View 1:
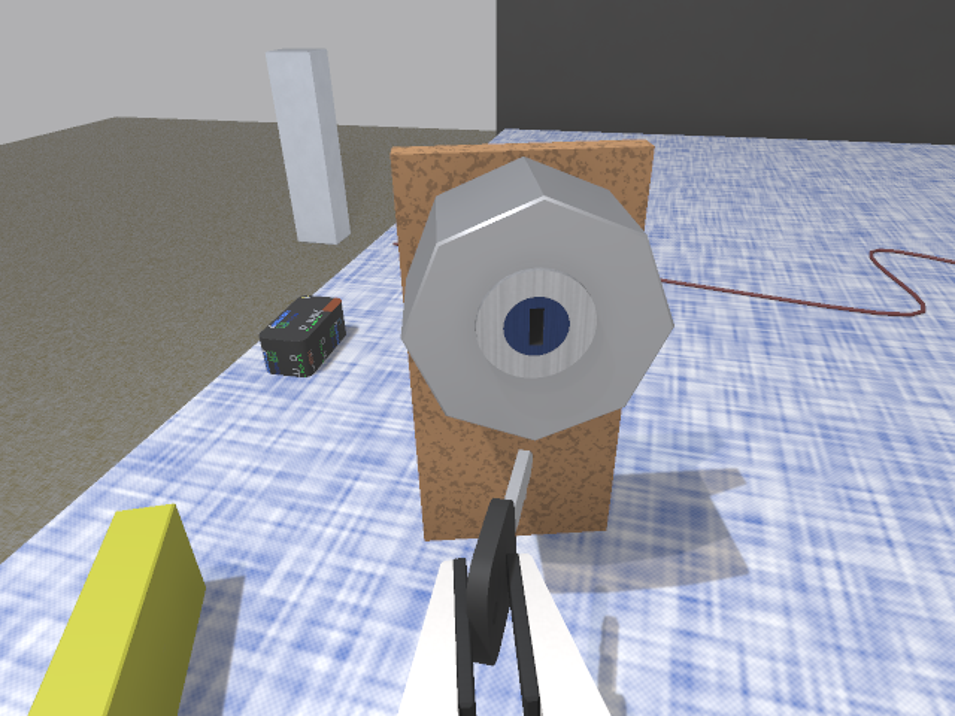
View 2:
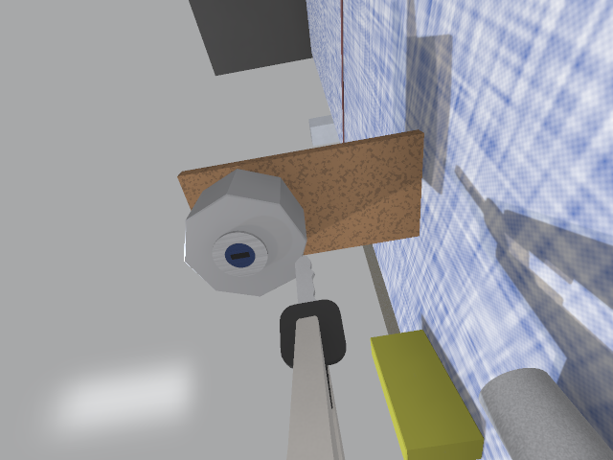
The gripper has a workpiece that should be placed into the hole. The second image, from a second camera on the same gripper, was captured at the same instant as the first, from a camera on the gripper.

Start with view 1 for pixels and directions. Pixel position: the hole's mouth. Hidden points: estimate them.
[536, 327]
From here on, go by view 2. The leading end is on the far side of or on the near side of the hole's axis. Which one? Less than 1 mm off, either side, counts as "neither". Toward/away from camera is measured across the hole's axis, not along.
near side
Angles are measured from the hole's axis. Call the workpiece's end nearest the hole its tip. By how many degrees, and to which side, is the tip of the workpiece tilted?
4° to the left
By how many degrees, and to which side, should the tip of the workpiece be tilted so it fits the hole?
4° to the right
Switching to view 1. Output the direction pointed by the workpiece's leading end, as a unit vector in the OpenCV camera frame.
[0.24, -0.49, 0.84]
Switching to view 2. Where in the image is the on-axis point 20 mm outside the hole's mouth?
[234, 283]
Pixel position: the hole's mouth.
[240, 255]
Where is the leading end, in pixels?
[303, 257]
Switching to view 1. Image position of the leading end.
[527, 456]
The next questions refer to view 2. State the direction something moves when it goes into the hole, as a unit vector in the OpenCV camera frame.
[-0.06, -0.51, 0.86]
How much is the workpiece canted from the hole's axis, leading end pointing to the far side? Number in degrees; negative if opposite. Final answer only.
-17
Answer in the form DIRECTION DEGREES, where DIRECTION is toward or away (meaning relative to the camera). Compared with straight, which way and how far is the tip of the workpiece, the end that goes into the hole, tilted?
toward 17
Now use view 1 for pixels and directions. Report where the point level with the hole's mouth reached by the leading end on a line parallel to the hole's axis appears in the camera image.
[523, 438]
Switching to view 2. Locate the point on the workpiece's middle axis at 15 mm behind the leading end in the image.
[306, 285]
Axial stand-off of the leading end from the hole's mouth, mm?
6.8 mm
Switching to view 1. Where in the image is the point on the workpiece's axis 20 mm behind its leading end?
[510, 517]
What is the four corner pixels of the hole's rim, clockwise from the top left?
[530, 308], [544, 307], [542, 344], [528, 345]
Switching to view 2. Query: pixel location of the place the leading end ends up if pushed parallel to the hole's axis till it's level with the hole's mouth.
[303, 249]
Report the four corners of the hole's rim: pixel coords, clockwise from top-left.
[230, 254], [248, 251], [250, 256], [231, 259]
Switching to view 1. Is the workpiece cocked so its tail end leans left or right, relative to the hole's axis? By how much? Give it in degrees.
left, 16°
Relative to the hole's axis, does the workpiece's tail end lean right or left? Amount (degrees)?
left, 16°
